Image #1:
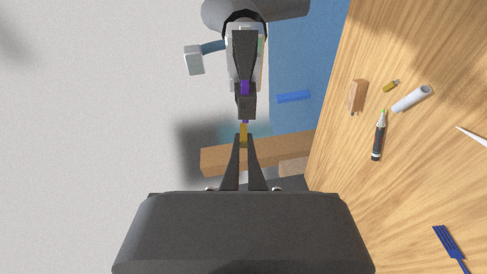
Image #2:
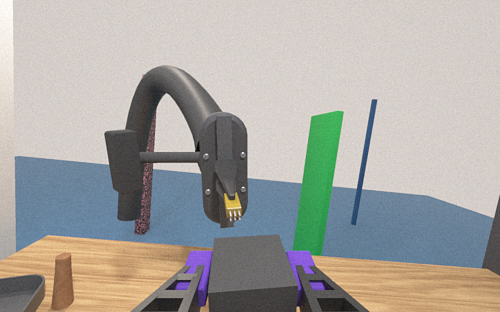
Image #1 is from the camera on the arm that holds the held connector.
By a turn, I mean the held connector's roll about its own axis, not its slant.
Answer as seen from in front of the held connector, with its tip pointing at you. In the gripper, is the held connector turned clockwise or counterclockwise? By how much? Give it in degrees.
0.0°
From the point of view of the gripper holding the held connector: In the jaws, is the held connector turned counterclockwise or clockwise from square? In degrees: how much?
0.0°
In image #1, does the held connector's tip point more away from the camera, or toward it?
Away
